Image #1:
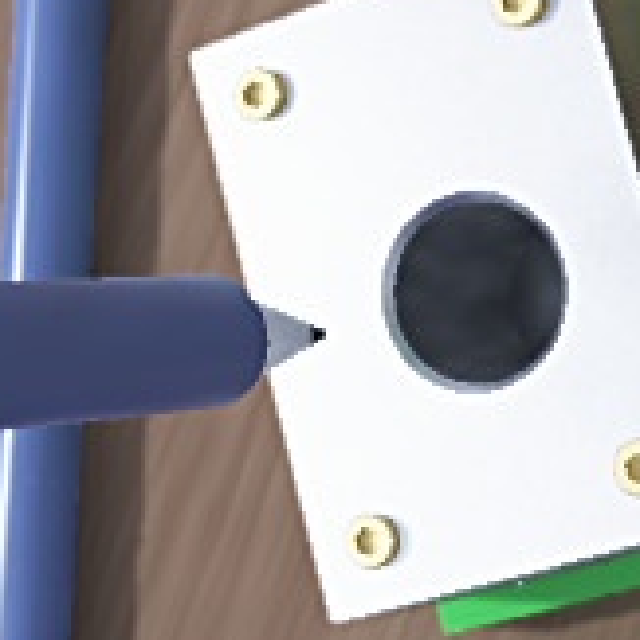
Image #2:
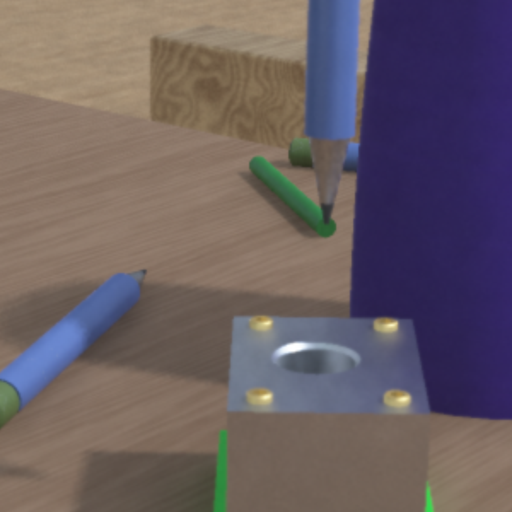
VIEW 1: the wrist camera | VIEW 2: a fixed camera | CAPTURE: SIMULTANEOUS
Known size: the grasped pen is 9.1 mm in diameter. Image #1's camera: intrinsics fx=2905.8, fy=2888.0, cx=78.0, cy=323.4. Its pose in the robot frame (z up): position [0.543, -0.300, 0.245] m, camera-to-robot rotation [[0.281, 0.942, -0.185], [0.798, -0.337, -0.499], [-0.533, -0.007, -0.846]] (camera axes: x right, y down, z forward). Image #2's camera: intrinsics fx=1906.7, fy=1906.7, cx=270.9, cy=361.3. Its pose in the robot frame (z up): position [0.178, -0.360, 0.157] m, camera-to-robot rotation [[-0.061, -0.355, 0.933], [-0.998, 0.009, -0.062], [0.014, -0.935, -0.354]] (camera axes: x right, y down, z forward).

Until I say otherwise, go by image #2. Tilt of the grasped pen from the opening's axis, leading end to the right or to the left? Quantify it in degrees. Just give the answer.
0°
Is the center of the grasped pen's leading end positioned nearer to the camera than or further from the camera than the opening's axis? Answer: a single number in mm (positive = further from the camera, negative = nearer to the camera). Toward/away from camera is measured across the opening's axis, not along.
3
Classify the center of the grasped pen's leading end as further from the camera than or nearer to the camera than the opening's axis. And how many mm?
Further, 3 mm
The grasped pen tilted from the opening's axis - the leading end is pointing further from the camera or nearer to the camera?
Nearer
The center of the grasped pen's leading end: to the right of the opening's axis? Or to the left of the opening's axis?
Right
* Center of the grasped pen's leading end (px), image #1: [322, 333]
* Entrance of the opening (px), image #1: [472, 292]
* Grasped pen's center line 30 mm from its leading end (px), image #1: [104, 348]
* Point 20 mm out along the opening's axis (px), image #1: [358, 287]
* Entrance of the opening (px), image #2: [315, 358]
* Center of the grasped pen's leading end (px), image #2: [326, 224]
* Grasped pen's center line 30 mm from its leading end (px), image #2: [331, 59]
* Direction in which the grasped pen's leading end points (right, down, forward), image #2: [-0.02, 0.95, 0.32]
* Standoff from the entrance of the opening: 25 mm
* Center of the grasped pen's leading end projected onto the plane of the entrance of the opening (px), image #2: [323, 352]
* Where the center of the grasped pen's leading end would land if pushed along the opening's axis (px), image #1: [466, 335]
